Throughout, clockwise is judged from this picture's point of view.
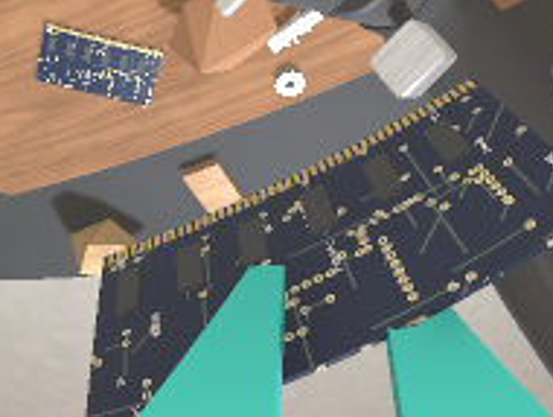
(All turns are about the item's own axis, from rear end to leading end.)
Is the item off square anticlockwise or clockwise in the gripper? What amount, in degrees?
Anticlockwise, 24°
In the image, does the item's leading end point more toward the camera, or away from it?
Away
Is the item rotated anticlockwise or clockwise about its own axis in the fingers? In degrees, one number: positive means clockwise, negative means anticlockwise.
-24
